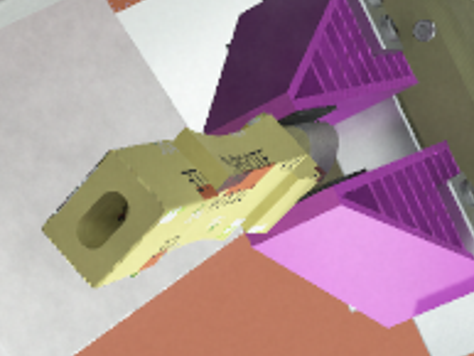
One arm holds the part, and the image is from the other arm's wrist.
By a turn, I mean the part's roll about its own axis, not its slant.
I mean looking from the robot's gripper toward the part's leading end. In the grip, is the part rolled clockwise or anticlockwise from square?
Clockwise
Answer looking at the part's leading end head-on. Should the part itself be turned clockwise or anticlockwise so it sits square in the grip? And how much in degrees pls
Clockwise, 18.5 deg
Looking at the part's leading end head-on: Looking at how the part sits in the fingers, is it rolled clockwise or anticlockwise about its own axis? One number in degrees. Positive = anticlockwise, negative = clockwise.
18.5
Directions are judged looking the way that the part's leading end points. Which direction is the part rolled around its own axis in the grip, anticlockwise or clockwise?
Clockwise
